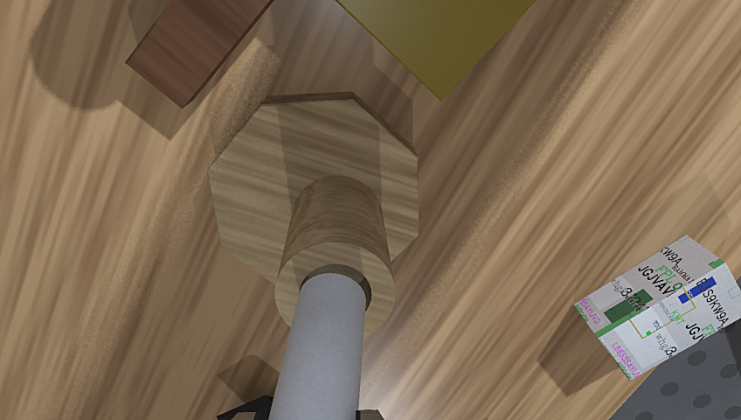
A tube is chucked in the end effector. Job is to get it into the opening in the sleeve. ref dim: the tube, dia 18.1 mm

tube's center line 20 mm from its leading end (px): (323, 356)
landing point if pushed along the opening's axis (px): (332, 294)

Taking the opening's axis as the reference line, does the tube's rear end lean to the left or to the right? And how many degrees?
5 degrees left

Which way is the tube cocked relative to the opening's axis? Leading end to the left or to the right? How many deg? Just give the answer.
5 degrees right
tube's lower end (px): (332, 300)
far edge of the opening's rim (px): (334, 325)
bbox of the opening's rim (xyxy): [299, 264, 371, 325]
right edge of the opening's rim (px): (371, 296)
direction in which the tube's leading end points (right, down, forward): [0.04, -0.51, 0.86]
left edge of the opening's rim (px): (298, 294)
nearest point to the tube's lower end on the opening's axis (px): (335, 301)
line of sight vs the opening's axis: 34 degrees

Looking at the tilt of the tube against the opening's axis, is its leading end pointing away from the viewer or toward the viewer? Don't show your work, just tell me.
toward

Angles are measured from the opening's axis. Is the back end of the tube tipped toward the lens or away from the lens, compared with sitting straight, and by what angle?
Away from the lens, 7°
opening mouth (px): (335, 295)

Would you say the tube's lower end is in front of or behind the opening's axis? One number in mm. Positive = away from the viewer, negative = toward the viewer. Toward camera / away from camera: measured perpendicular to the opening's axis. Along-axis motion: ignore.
-0.4
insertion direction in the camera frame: [-0.05, -0.41, 0.91]
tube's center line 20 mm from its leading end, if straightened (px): (330, 349)
